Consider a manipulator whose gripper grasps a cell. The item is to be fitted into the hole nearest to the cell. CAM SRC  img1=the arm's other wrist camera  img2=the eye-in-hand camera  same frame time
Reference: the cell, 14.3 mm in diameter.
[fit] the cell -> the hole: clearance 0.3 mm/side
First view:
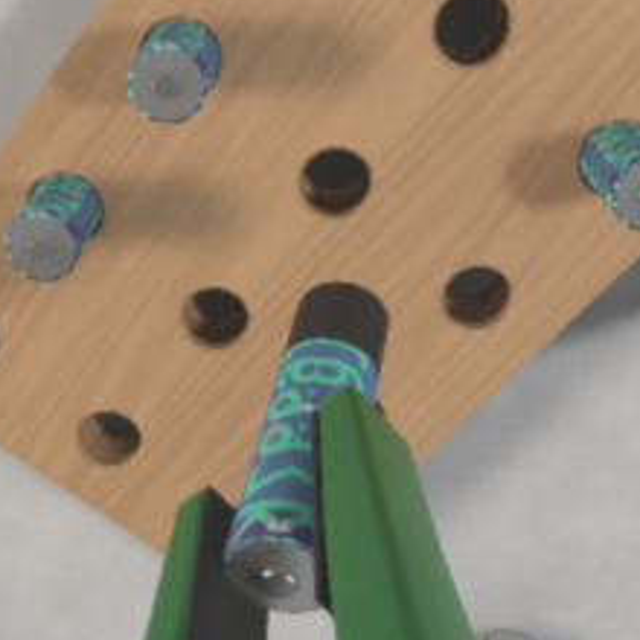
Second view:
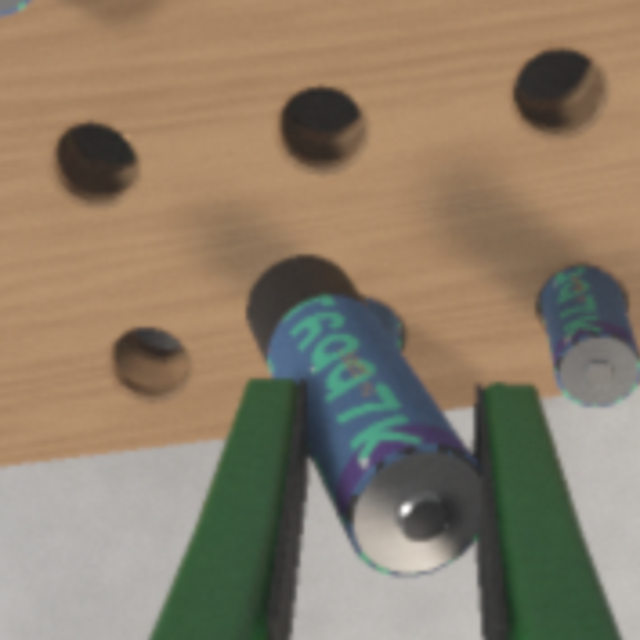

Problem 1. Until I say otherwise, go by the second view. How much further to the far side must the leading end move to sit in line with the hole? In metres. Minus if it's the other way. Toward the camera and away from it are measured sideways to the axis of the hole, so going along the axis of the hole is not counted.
0.0002
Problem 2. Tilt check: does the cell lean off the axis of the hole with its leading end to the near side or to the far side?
Far side
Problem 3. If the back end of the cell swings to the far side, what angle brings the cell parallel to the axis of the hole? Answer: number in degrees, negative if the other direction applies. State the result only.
7.0
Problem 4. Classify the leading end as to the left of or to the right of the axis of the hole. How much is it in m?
0.0010 m right
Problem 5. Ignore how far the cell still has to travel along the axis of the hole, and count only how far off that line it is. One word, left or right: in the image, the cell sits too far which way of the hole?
right
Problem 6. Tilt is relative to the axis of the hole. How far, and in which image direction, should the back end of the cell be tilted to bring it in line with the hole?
16.1° to the left
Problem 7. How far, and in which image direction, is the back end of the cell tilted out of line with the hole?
16.1° to the right
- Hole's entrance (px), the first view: [336, 184]
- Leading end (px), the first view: [343, 317]
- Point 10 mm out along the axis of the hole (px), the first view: [337, 200]
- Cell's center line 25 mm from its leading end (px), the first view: [315, 431]
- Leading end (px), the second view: [300, 306]
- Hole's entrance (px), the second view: [321, 130]
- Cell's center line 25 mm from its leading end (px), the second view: [351, 394]
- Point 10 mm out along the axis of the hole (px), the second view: [317, 151]
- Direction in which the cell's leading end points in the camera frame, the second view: [-0.25, -0.36, 0.90]
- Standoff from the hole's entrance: 0.0638 m
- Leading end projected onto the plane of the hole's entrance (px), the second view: [327, 129]
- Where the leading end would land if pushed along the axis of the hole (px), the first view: [332, 188]
